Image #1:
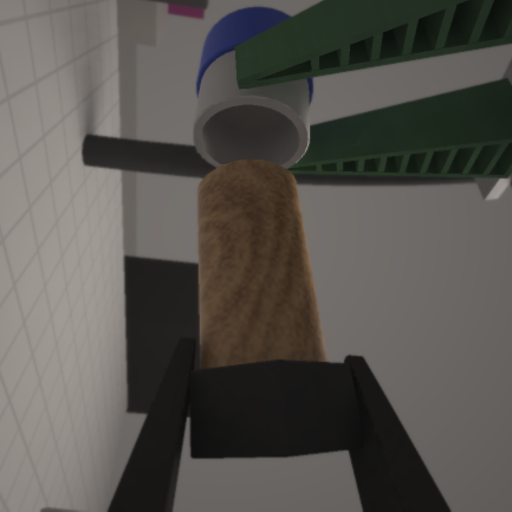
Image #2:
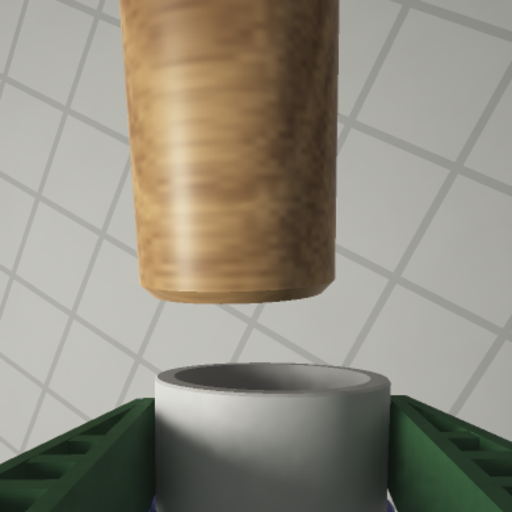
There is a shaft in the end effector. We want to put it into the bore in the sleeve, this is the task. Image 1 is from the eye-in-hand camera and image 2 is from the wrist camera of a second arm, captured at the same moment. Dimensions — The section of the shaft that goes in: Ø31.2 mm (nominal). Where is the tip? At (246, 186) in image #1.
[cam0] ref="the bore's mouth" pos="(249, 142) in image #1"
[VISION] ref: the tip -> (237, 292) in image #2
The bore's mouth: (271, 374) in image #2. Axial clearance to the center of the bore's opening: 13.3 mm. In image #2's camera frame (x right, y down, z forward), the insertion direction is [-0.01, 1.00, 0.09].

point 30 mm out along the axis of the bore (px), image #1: (243, 224)
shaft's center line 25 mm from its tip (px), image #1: (253, 258)
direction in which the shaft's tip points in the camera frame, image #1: [-0.05, -0.88, 0.47]
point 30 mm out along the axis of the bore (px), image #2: (274, 185)
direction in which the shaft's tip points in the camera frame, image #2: [0.02, 0.97, 0.24]
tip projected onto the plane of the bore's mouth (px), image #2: (237, 373)
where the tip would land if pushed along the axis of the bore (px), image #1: (248, 153)
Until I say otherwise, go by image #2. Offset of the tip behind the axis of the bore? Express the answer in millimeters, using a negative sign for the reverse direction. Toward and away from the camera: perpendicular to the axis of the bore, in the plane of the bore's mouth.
1.5
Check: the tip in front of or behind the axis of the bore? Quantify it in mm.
1.5 mm behind
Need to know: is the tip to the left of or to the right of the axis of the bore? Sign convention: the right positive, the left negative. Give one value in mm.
-5.6
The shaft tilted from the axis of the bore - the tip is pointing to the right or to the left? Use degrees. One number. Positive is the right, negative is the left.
2
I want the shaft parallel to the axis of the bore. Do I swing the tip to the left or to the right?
left
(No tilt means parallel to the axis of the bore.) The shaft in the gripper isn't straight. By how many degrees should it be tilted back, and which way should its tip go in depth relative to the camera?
8°, tip toward the camera
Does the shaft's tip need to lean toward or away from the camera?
It needs to lean toward the camera.
